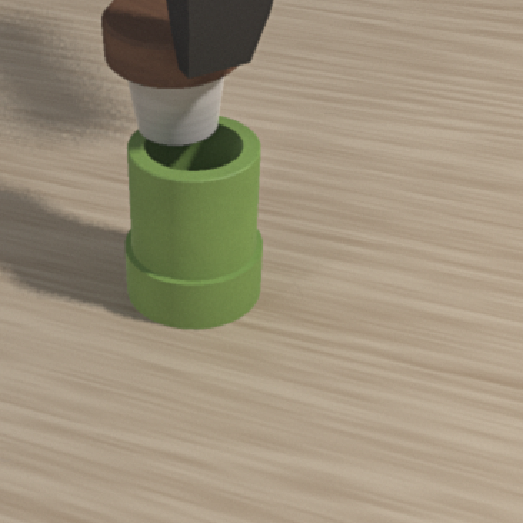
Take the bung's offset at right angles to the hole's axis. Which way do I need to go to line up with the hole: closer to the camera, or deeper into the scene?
Closer to the camera.
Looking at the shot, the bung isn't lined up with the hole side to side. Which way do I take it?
Right
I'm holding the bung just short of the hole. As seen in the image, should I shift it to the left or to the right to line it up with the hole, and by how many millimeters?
To the right, 4.3 mm
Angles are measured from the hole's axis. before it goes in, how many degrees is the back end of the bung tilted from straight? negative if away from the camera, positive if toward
+2.3°
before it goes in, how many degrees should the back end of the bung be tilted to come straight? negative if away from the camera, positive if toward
-2.3°
